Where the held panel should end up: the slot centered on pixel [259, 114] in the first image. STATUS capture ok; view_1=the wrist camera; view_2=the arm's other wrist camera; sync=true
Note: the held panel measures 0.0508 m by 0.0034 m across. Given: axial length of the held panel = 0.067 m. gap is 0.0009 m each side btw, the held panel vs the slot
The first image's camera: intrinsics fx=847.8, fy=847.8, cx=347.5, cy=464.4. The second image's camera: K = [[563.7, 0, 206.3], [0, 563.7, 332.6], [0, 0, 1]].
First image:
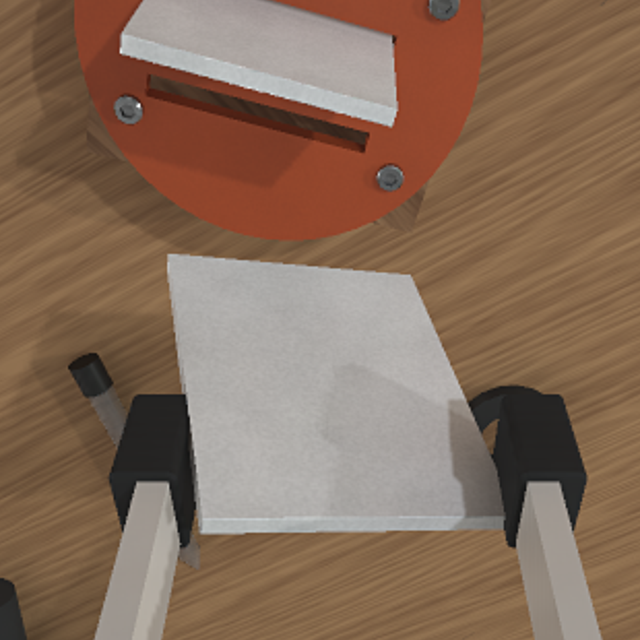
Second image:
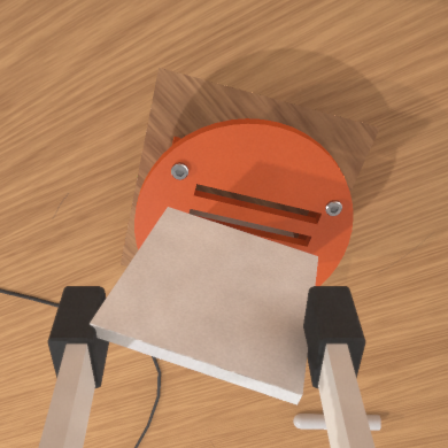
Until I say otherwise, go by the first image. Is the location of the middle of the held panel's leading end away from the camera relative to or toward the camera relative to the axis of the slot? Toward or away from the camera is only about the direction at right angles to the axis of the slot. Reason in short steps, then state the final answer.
The first image: leading end at [293, 271], slot at [259, 114]
The second image: leading end at [241, 235], slot at [258, 204]
Let g be the gap along the axis, d the offset away from the first image's camera, and s the offset to the right in the first image
s ≈ 13.1 mm
In the first image it looks 26.8 mm out along the axis: 0.37 g + 0.92 d - 0.08 s = 26.8
In the second image it looks 8.5 mm out along the axis: 0.47 g - 0.8 d - 0.37 s = 8.5
Solving: g = 47.4 mm, d = 11.2 mm
Answer: Away
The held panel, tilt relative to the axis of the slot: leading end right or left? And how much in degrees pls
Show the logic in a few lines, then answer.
Leading end at [293, 271]
50 mm back along its center line: [344, 445]
If it were straight, that would be at [274, 432]
The difference has a component of 71.8 px right
At about 6.07 px/mm, that's 71.8 / 6.07 = 11.8 mm
Its rear end leans asin(11.8 / 50) = 14° that way, so its leading end points left
Answer: Left, 14°
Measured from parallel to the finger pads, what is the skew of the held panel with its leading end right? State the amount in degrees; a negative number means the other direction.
-12
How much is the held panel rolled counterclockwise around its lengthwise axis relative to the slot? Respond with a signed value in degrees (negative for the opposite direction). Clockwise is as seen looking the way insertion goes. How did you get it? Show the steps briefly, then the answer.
Across its leading end, its midline runs from [167, 260] to [408, 281]
Matched to the slot, that would run from [168, 258] to [407, 283]
So it's rolled about 1° counterclockwise
Answer: 1
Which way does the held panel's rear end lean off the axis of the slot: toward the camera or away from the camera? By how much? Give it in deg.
Away, 2°
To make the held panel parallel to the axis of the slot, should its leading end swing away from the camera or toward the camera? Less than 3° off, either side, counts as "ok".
ok
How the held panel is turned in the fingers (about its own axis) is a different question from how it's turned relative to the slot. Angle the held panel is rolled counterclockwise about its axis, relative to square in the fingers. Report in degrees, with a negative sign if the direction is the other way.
-14
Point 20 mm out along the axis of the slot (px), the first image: [250, 150]
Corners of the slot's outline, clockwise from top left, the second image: [196, 183], [322, 213], [317, 224], [193, 195]
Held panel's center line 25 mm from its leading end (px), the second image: [227, 274]
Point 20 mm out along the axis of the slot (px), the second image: [263, 230]
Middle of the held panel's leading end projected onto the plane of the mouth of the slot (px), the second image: [233, 172]
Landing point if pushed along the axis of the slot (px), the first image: [305, 171]
